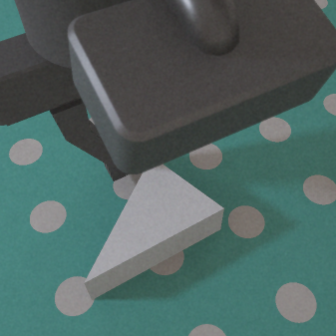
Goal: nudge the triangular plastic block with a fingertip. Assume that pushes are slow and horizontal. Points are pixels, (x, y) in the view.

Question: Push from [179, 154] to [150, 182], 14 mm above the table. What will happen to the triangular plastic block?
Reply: It slides, and turns counterclockwise by about 25° (seen from above).
